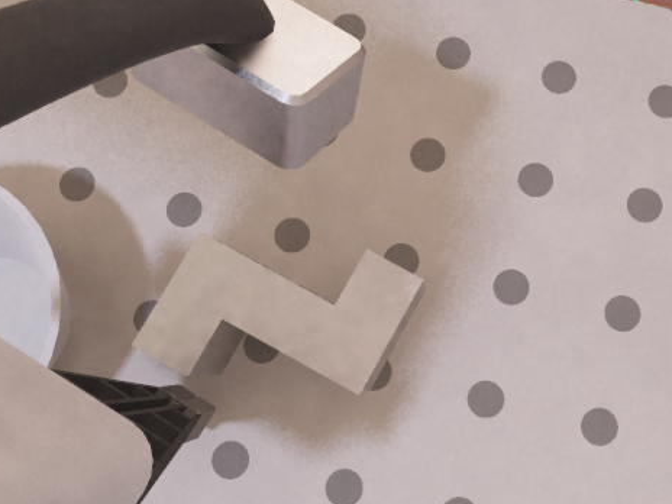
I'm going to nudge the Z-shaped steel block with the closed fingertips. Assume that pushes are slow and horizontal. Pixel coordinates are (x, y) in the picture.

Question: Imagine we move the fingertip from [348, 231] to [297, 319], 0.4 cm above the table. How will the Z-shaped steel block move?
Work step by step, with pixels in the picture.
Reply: In the picture, it goes mostly down.
The center of mass is at [290, 315]. Projected to the push's height, it's at [297, 317].
The push's line passes through the center of mass.
Pushing down, through the center of mass, slides it with almost no turn.
Answer: It slides along with almost no turn.
